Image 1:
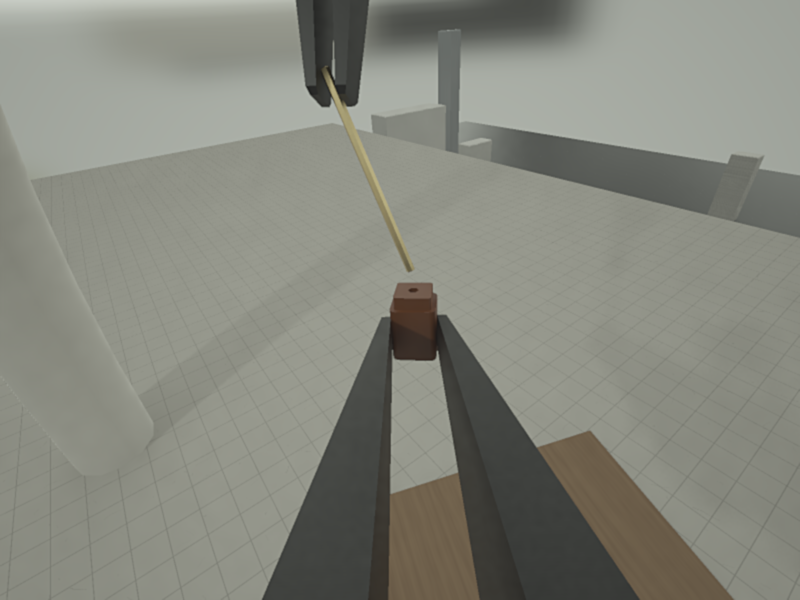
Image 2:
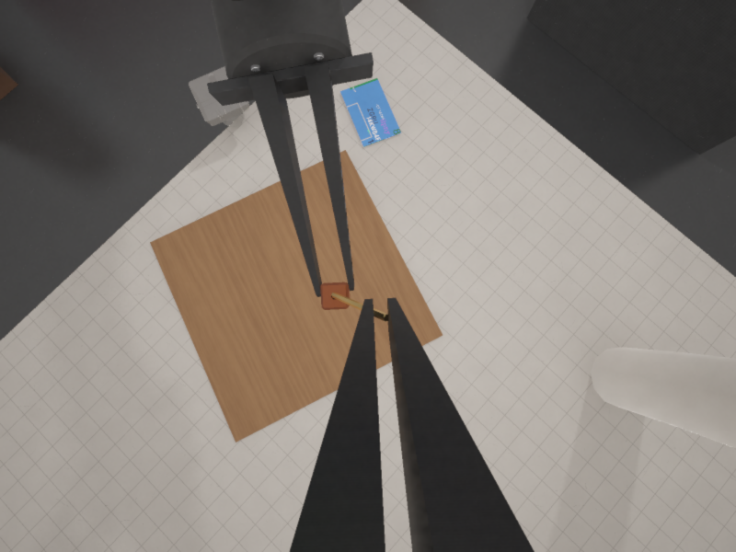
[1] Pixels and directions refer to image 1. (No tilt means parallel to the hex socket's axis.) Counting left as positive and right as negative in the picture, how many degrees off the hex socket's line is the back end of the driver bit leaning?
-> 20°
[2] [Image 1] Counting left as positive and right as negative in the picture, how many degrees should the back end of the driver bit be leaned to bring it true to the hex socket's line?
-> -20°
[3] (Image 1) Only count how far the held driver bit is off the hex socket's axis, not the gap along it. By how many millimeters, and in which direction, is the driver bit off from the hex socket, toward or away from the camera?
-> 0.9 mm toward the camera
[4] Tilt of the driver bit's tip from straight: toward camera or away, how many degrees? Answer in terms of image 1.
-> Toward, 10°
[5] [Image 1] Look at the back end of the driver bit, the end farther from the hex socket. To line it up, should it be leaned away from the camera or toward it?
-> Toward it
